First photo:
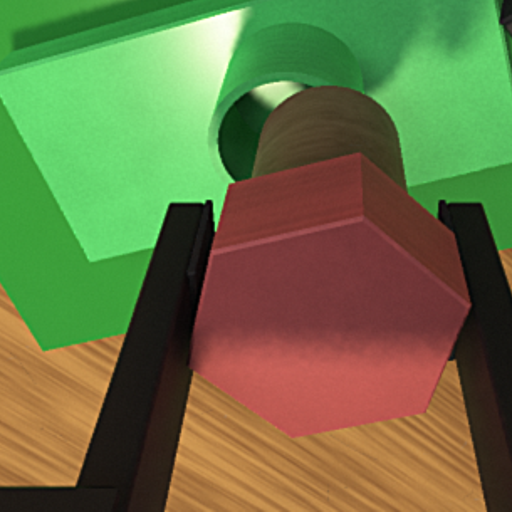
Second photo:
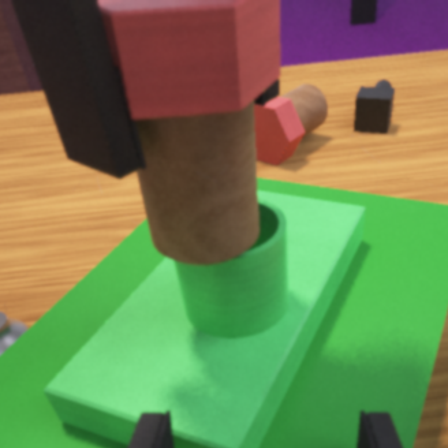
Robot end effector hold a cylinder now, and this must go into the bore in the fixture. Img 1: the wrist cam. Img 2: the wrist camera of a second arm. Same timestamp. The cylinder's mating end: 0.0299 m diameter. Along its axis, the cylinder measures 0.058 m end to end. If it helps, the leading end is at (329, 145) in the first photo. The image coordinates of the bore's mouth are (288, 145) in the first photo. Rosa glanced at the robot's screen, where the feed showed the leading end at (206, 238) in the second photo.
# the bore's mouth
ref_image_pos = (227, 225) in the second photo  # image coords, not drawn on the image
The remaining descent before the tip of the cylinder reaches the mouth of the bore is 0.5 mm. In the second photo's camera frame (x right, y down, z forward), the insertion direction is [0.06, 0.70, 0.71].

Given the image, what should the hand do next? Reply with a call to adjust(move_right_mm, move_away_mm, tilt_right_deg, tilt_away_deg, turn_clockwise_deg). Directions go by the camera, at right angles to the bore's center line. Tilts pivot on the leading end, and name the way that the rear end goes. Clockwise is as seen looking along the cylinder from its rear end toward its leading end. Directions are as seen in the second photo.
adjust(6.4, 6.3, -2, 1, 0)
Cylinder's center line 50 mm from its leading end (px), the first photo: (325, 301)
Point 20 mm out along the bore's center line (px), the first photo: (282, 197)
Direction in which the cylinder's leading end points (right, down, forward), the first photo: [0.02, -0.43, 0.90]
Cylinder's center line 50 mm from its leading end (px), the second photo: (179, 32)
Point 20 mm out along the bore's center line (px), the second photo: (218, 158)
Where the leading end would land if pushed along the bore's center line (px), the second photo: (206, 239)
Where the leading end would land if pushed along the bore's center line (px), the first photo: (329, 144)
